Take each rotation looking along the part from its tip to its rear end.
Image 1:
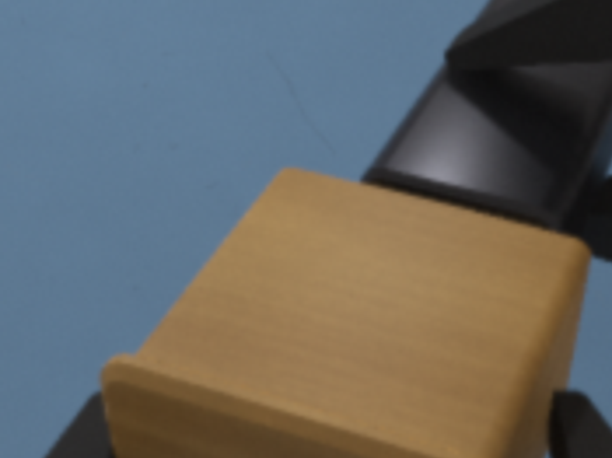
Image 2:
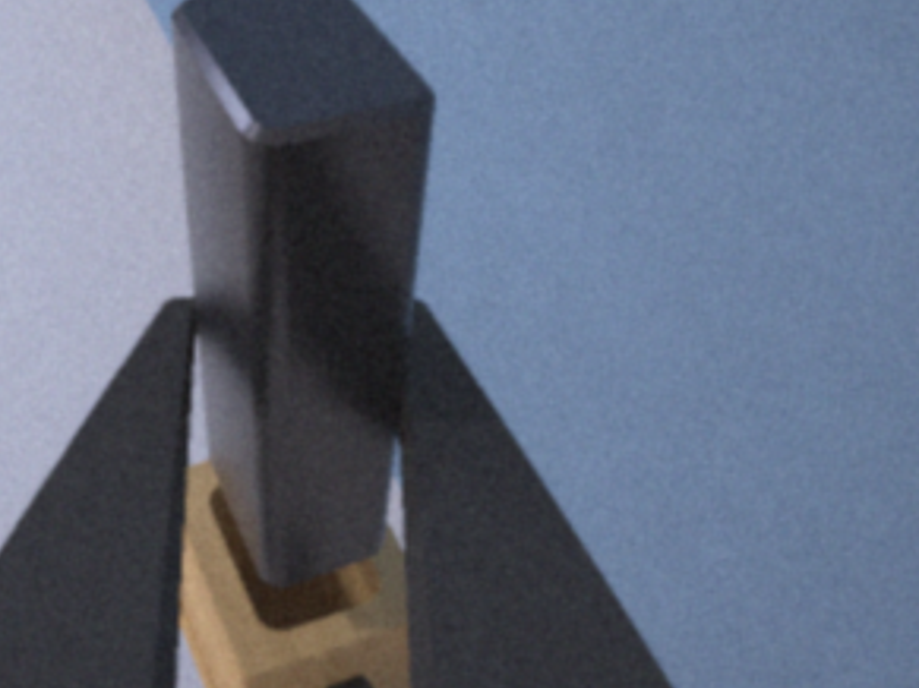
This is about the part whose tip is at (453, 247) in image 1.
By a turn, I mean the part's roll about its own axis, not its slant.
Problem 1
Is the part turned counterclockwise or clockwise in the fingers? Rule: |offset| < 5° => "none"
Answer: Clockwise
